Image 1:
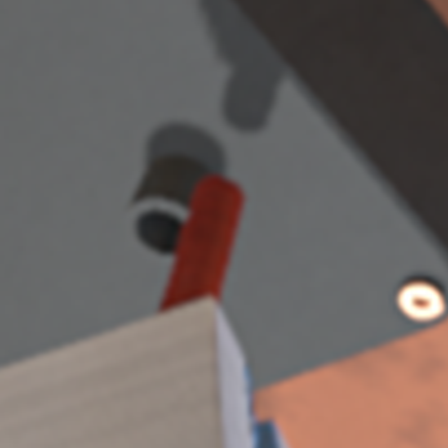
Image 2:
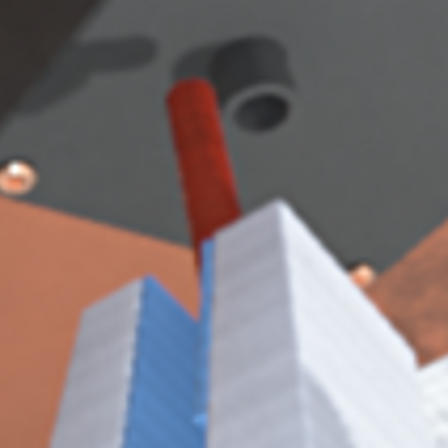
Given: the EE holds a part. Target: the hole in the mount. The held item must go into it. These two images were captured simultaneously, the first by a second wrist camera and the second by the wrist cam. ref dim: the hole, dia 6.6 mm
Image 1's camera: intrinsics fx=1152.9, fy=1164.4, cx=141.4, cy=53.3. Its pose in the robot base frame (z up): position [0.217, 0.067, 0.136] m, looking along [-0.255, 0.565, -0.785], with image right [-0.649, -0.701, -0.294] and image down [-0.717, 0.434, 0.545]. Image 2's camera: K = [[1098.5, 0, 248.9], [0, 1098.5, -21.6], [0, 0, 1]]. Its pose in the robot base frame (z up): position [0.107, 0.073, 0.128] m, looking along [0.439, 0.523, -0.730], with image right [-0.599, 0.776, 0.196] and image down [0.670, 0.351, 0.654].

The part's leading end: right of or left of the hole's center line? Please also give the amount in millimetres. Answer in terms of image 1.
right, 4 mm
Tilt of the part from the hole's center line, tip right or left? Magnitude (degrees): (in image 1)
left, 3°
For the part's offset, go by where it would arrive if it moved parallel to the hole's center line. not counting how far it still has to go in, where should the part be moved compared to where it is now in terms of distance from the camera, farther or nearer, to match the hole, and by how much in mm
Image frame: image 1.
farther, 9 mm
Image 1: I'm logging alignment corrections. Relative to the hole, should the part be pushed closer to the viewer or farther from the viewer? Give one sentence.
It should be pushed farther from the viewer.
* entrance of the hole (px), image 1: (163, 232)
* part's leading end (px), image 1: (220, 195)
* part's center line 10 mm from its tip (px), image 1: (200, 263)
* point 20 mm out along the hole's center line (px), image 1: (104, 374)
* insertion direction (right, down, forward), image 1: [0.29, -0.55, 0.78]
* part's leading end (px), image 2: (189, 97)
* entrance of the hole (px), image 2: (261, 113)
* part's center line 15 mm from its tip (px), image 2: (211, 204)
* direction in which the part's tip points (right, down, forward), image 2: [-0.19, -0.61, 0.77]
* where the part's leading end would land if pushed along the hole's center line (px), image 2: (188, 95)
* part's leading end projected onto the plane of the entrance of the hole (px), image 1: (220, 193)
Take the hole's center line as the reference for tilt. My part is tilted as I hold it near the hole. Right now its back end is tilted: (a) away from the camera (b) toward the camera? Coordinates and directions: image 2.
b
